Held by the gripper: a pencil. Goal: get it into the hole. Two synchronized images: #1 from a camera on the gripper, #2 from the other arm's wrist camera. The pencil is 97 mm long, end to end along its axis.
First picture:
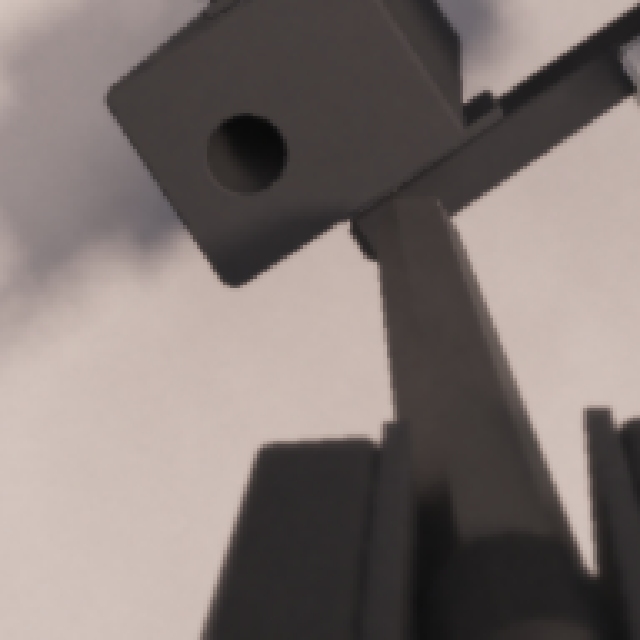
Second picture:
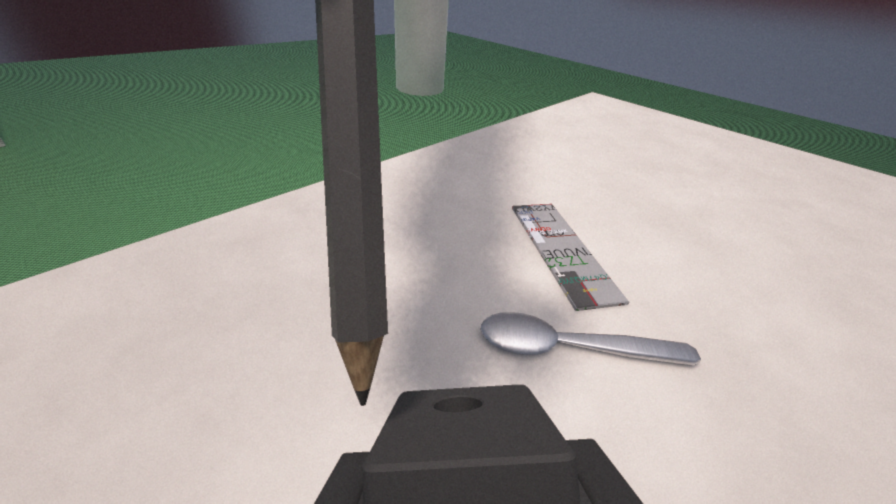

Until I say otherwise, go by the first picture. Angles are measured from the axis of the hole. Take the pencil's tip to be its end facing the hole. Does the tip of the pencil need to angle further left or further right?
Further right

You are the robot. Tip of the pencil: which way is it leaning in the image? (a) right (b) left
b

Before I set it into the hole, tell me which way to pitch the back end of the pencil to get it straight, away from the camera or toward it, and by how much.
Away from the camera by 7°

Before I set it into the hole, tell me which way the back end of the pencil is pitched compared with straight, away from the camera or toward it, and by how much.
Toward the camera by 7°

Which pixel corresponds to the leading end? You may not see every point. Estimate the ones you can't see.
x=410, y=209

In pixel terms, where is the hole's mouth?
x=245, y=155

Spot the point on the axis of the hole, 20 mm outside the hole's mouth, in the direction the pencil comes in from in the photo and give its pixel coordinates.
x=214, y=208

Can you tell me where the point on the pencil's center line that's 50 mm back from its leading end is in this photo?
x=446, y=356

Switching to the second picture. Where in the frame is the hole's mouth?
x=458, y=403

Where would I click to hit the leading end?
x=363, y=404

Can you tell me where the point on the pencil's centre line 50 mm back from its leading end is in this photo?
x=349, y=105

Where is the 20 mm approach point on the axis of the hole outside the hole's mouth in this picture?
x=451, y=306

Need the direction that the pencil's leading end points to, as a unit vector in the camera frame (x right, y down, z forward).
[0.04, 1.00, 0.04]

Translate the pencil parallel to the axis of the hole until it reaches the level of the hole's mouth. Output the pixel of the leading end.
x=364, y=437

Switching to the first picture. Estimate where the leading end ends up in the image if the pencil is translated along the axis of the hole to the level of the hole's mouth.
x=412, y=195

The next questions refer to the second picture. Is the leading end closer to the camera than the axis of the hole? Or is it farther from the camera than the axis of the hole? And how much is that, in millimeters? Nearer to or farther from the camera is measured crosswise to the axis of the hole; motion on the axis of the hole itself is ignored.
Closer, 12.9 mm

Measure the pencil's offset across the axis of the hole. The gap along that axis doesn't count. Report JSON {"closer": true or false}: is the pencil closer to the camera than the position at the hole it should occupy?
{"closer": true}
